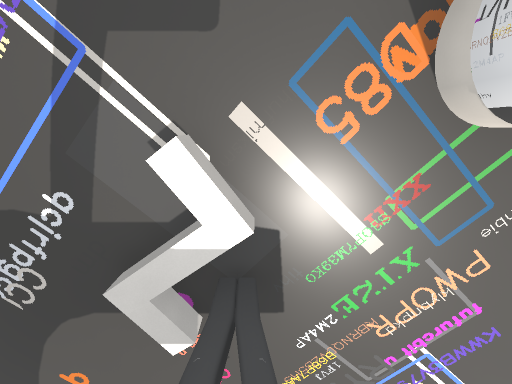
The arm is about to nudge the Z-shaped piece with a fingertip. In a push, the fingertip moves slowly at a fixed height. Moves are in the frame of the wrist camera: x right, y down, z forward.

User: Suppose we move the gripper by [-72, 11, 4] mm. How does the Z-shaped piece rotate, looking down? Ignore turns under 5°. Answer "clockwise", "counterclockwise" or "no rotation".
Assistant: clockwise

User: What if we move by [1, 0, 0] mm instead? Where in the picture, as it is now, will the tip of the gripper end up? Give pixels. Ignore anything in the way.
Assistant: [239, 285]

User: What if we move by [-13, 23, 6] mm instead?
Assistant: [215, 321]

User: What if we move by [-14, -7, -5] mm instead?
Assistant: [210, 276]
